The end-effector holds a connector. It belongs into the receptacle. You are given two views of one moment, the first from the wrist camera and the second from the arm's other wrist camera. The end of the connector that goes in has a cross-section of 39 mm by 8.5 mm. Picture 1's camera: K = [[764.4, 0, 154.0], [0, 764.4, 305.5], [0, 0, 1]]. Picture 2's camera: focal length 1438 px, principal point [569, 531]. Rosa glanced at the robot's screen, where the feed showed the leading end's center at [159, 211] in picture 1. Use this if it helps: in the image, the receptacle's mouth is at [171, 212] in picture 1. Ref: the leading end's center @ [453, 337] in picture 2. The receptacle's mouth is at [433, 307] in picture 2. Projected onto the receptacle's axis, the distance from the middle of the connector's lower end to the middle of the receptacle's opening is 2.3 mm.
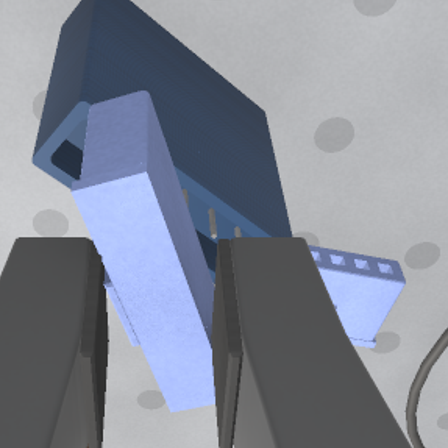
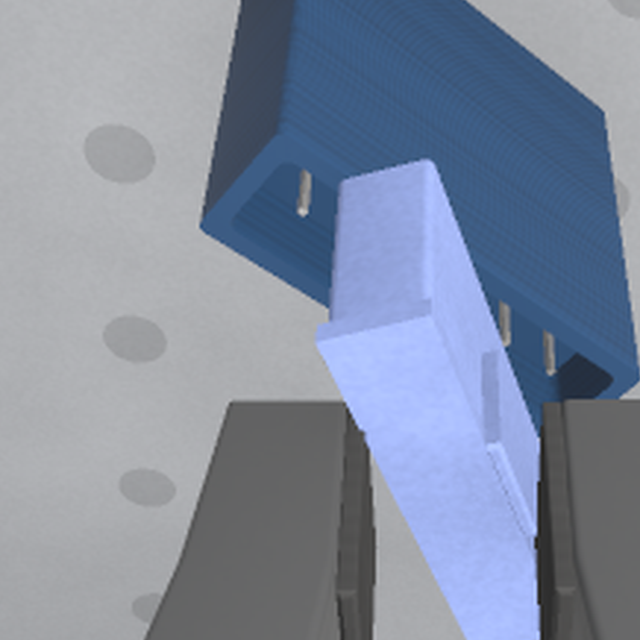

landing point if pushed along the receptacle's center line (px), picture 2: [453, 321]
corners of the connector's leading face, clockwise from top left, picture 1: [87, 104], [147, 87], [218, 297], [169, 308]

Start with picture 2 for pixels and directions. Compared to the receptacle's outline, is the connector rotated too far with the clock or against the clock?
with

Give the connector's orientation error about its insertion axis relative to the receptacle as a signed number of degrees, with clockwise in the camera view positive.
33.2°
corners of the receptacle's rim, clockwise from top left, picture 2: [285, 157], [618, 379], [556, 430], [225, 225]
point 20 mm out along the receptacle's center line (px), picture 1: [173, 298]

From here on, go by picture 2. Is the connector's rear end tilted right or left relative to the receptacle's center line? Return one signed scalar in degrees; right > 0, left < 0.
0.0

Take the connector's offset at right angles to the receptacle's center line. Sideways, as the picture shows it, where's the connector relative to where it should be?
Too far right

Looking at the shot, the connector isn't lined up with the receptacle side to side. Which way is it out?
Right

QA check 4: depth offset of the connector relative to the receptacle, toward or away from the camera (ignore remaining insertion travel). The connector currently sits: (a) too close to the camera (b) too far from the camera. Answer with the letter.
b

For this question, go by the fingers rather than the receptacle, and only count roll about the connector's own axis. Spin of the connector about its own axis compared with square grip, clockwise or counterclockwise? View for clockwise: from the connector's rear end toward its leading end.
counterclockwise
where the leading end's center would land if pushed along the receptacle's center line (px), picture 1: [159, 202]
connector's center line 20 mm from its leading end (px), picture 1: [160, 300]
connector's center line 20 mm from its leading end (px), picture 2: [454, 491]
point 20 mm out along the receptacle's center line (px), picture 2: [433, 458]

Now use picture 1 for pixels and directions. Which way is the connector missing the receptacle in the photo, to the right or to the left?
It's missing it to the left.

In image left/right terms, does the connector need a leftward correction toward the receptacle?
No
